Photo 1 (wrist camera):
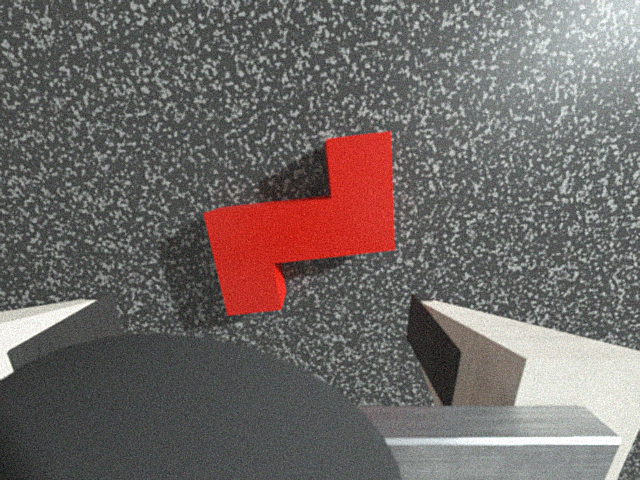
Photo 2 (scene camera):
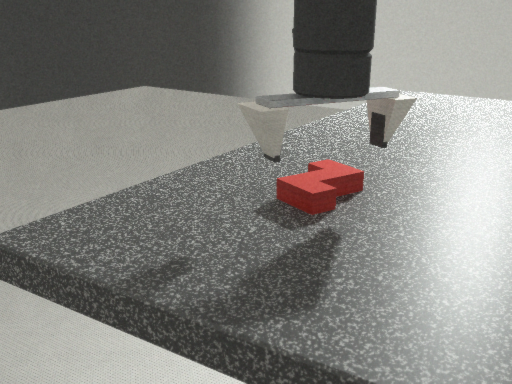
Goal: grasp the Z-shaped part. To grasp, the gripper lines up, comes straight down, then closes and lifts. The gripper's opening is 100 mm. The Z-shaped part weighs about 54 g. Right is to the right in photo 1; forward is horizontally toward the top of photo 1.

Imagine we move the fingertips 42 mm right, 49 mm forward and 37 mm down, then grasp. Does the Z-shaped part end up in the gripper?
Yes.

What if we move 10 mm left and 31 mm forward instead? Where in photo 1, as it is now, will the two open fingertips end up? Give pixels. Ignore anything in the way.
(67, 227) and (387, 229)

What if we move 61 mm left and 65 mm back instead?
(3, 457) and (247, 456)

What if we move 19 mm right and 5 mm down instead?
(183, 308) and (455, 309)
